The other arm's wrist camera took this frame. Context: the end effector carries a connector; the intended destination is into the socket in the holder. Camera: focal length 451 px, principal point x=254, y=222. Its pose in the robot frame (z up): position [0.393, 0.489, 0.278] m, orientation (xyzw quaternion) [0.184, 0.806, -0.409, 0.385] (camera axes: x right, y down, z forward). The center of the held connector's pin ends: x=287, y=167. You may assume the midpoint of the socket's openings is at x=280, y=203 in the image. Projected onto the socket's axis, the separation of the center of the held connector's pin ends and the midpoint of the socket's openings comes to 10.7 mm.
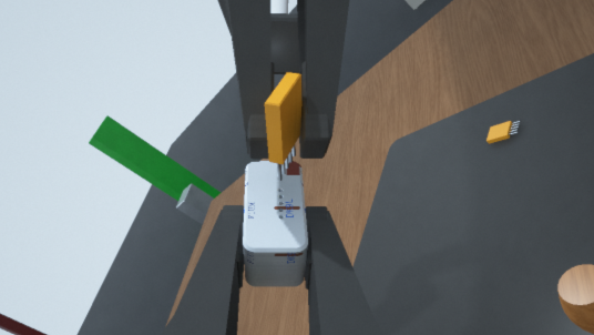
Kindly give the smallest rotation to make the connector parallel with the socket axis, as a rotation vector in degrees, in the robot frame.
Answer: [-2, -4, -1]

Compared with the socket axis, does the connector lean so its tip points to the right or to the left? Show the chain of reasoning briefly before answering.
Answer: Tip at x=287, y=167
20 mm back along its center line: x=283, y=97
If it were straight, that would be at x=290, y=99
The difference has a component of 6.1 px to the left
At about 4.47 px/mm, that's 6.1 / 4.47 = 1.4 mm
Its back end leans asin(1.4 / 20) = 4° that way, so its tip points to the right
Answer: right

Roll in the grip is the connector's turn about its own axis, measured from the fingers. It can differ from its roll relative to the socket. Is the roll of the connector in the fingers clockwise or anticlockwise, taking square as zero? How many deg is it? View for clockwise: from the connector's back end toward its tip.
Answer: clockwise, 22°

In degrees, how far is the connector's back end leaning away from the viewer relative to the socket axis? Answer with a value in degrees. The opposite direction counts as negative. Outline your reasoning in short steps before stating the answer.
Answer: If it were straight, the connector would be seen about 49° from end-on
It's seen about 51° from end-on
Its back end leans 51 - 49 = 2° away from the viewer, so its tip points toward the viewer
Answer: 2

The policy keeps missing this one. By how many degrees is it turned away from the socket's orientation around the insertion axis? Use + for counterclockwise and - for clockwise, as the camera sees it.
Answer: -22°

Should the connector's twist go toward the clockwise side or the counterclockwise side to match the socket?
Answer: counterclockwise

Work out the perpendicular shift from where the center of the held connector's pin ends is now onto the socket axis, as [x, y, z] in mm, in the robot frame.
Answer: [1.3, 2.3, 0.8]

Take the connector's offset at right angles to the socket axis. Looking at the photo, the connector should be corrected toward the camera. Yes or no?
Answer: Yes

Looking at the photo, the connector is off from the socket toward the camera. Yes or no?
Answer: No
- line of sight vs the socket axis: 45°
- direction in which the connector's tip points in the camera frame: [0.09, 0.69, 0.72]
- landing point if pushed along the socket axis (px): x=286, y=196
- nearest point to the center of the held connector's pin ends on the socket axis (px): x=281, y=173
